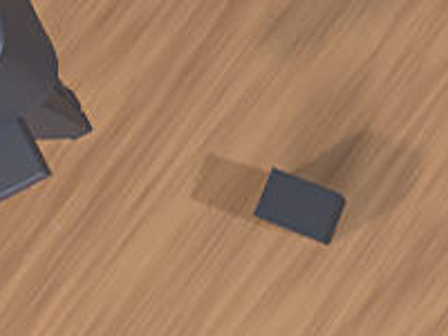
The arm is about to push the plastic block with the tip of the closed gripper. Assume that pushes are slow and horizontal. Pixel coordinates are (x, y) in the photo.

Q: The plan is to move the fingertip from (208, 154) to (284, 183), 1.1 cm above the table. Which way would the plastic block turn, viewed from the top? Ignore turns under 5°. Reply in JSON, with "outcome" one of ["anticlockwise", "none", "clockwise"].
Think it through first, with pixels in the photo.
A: In the photo, it goes mostly right.
The center of mass is at (301, 207).
The push's line passes above the center of mass.
Pushing right, above the center of mass, turns it clockwise.
Answer: {"outcome": "clockwise"}
